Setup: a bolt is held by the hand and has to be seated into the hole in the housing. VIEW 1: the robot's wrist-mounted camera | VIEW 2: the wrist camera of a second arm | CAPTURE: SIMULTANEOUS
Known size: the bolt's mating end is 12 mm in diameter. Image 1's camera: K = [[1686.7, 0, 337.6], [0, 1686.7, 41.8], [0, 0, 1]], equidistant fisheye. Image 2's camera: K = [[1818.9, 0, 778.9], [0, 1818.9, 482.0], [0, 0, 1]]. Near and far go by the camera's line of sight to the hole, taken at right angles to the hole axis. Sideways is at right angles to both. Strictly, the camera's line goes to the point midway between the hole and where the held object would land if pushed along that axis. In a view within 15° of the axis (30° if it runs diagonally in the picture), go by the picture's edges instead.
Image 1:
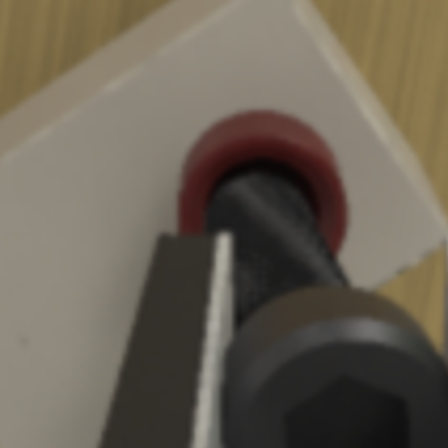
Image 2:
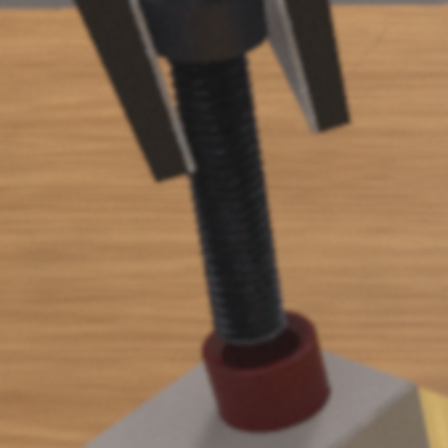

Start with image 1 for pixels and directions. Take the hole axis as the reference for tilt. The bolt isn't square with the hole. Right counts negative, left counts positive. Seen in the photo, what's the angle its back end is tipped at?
-5°
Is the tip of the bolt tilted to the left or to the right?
The tip is tilted to the left.
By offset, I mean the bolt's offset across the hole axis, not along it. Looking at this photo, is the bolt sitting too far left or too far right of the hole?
It's sitting too far left.
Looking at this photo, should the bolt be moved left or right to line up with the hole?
It should be moved right.
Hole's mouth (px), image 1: (262, 217)
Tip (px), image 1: (256, 225)
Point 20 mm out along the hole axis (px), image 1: (267, 270)
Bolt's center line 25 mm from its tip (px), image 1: (285, 295)
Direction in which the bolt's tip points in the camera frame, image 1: [-0.16, -0.16, 0.97]
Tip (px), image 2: (250, 327)
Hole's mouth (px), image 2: (258, 339)
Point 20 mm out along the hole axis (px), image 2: (230, 237)
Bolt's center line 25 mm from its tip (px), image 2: (229, 193)
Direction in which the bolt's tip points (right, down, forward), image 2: [-0.04, 0.80, 0.60]
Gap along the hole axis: 2.8 mm
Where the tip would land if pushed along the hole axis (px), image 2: (254, 341)
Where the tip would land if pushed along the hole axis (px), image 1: (255, 219)
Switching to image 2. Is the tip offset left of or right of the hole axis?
Left
